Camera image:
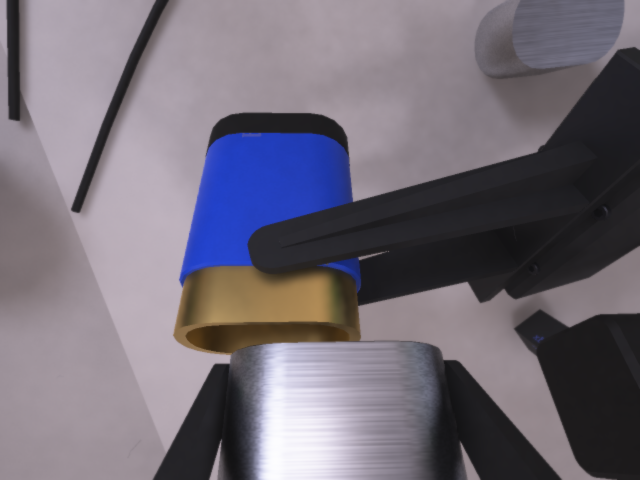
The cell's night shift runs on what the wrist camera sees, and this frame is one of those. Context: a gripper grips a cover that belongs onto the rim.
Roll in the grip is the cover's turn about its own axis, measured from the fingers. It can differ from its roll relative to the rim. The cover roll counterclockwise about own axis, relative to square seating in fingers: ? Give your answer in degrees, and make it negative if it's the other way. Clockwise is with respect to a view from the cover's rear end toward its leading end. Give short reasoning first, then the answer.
Across its leading end, its midline runs from (232, 359) to (436, 356)
Square in the fingers, that would run from (232, 359) to (436, 356)
So it's rolled about 0°
Answer: 0

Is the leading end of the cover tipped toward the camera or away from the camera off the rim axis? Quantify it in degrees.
Toward, 2 deg

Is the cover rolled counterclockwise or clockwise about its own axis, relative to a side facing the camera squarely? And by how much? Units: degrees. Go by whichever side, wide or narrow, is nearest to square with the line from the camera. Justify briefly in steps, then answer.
Across its leading end, its midline runs from (232, 359) to (436, 356)
Square to the camera, that would run from (234, 361) to (438, 354)
So it's rolled about 5° clockwise
Answer: Clockwise, 5 deg

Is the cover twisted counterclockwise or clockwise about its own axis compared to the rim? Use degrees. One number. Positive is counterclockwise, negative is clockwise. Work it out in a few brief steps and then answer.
Across its leading end, its midline runs from (232, 359) to (436, 356)
Matched to the rim, that would run from (232, 359) to (436, 356)
So it's rolled about 0°
Answer: 0
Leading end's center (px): (335, 357)
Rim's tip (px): (269, 340)
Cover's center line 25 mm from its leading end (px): (340, 470)
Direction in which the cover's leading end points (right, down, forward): [-0.02, -0.86, 0.51]
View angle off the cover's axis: 78 deg
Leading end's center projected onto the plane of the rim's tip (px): (334, 339)
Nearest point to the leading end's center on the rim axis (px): (268, 358)
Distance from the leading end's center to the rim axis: 17.8 mm
